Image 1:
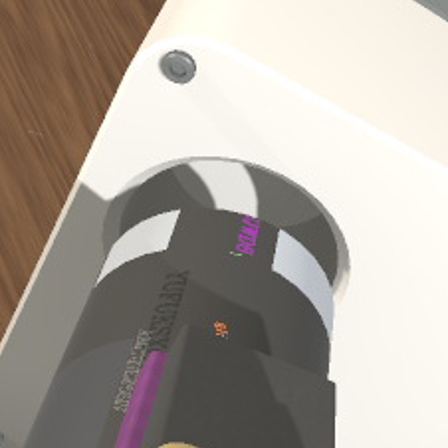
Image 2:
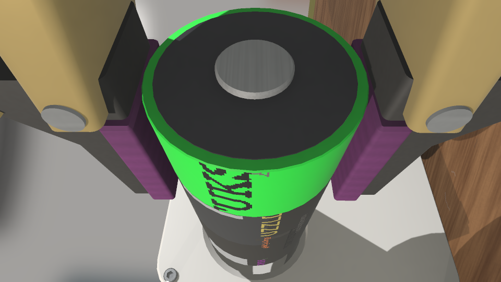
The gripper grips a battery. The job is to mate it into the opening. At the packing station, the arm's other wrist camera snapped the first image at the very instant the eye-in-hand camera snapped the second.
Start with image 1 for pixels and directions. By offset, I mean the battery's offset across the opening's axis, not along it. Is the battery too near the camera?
Yes
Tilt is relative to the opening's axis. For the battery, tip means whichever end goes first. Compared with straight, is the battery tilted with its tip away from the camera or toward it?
It's tilted with its tip away from the camera.
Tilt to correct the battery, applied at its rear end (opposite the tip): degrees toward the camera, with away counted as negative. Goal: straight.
-3.4°
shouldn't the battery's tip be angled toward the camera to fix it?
yes
